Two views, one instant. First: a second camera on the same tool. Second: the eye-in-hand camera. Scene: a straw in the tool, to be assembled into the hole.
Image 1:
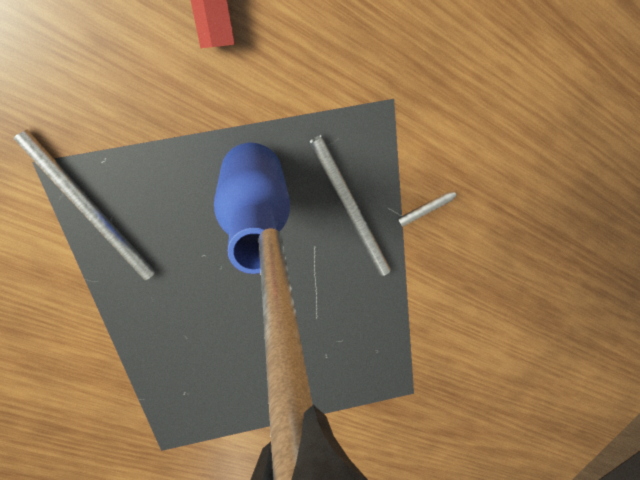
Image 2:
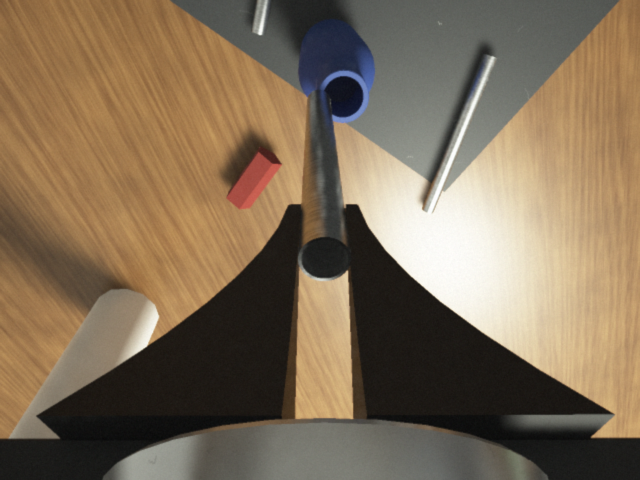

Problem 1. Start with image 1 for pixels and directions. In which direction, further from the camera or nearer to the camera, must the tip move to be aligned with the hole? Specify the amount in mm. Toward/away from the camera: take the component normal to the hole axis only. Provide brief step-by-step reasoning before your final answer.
Image 1: tip at [270, 239], hole at [253, 251]
Image 2: tip at [318, 101], hole at [343, 97]
Let g be the gap along the axis, d the offset away from image 1's camera, and s the offset to the right in image 1
s ≈ 7.8 mm
In image 1 it looks -5.3 mm out along the axis: 0.44 g + 0.9 d - 0.04 s = -5.3
In image 2 it looks -1.3 mm out along the axis: 0.24 g - 0.49 d - 0.84 s = -1.3
Solving: g = 5.3 mm, d = -8.1 mm
Final answer: further, 8.1 mm
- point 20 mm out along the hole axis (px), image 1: [254, 272]
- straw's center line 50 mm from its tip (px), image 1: [277, 299]
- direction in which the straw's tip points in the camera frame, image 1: [-0.15, -0.41, 0.90]
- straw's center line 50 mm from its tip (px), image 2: [320, 137]
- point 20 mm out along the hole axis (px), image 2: [346, 108]
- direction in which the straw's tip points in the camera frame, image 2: [-0.01, -0.52, 0.86]
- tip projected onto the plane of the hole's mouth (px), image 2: [318, 98]
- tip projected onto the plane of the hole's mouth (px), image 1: [269, 234]
